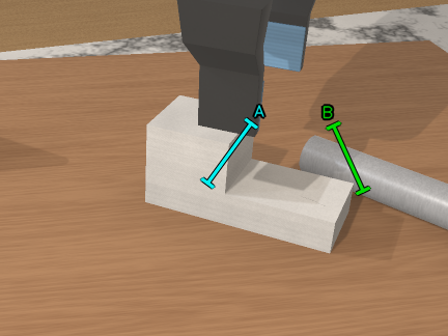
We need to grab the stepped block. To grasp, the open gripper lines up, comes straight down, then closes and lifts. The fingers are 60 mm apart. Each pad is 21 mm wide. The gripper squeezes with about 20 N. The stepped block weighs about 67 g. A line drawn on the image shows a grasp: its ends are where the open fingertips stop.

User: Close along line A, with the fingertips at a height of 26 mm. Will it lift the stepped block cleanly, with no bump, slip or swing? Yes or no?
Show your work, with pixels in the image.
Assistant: Open fingertips: [207, 183] and [251, 123]
Way in: clear.
The fingers overlap it by 13 mm from their tips.
Width at the pads: 34 mm
Once gripped, the pads press on it head-on.
Weight: about 67 g
Center of mass: [228, 172], 1 mm horizontally from the middle of where it's gripped
The pads can hold that.
Answer: Yes
